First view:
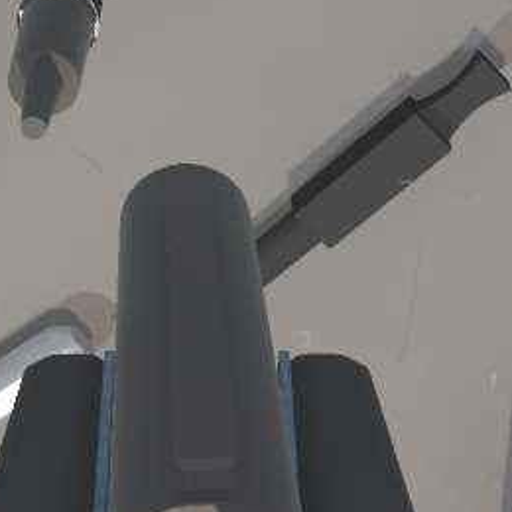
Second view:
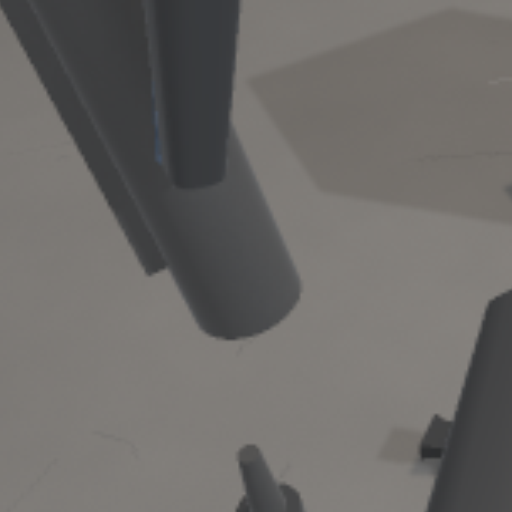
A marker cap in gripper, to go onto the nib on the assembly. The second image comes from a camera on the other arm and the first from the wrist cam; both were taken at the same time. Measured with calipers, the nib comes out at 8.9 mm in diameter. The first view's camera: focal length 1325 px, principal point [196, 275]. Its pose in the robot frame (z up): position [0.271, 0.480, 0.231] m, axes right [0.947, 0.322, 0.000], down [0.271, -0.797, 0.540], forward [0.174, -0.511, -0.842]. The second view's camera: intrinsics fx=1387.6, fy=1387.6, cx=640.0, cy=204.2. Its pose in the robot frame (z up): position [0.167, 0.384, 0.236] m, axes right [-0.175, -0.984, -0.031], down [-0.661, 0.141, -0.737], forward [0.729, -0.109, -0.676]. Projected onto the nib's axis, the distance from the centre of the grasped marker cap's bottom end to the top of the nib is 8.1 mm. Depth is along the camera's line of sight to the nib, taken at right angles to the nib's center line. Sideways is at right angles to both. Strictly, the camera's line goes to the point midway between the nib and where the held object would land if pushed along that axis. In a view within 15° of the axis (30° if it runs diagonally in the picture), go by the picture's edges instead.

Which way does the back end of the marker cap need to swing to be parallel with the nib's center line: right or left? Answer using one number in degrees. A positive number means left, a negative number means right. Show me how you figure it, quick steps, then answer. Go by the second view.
Leading end at [248, 299]
30 mm back along its center line: [158, 113]
If it were straight, that would be at [187, 108]
The difference has a component of 28.4 px left
At about 9.64 px/mm, that's 28.4 / 9.64 = 2.9 mm
Its back end leans asin(2.9 / 30) = 6° that way, so its leading end points right
Answer: -6

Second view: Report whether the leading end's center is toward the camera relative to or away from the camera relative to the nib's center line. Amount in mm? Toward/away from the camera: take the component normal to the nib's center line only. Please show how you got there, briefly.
The second view: leading end at [248, 299], nib at [248, 453]
The first view: leading end at [185, 223], nib at [33, 128]
Let g be the gap along the axis, d the offset away from the second view's camera, and s the offset to the right in the second view
s ≈ 5.7 mm
In the second view it looks 17.6 mm out along the axis: 0.65 g + 0.76 d - 0.02 s = 17.6
In the first view it looks 17.2 mm across the axis (right is positive): 0.98 d + 0.2 s = 17.2
Solving: g = 8.1 mm, d = 16.4 mm
Answer: Away, 16.4 mm

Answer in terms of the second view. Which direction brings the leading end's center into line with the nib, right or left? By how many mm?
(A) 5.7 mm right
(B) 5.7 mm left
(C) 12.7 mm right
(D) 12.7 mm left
B
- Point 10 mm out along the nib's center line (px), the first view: [22, 173]
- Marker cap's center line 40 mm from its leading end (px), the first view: [200, 446]
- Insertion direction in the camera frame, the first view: [0.00, -0.54, 0.84]
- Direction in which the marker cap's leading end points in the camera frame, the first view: [-0.04, -0.46, 0.89]
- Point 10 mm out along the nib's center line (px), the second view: [228, 398]
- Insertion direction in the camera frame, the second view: [0.03, 0.74, 0.68]
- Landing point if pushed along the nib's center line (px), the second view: [262, 343]
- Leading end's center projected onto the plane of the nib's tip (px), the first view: [186, 185]
